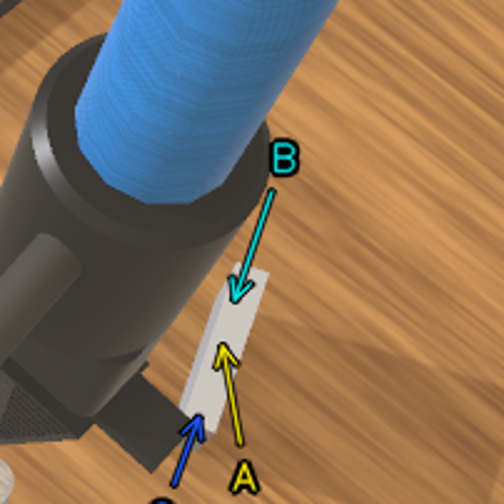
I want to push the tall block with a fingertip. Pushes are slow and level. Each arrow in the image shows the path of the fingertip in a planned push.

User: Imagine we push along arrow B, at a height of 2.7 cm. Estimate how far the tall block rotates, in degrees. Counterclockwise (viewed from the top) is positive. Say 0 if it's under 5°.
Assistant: 0
